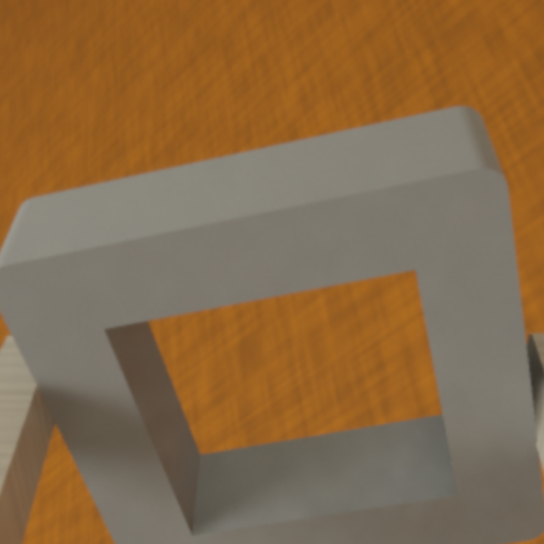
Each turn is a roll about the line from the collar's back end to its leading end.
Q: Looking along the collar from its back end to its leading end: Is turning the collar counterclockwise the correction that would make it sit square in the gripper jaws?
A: No
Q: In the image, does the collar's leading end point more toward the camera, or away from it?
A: Away
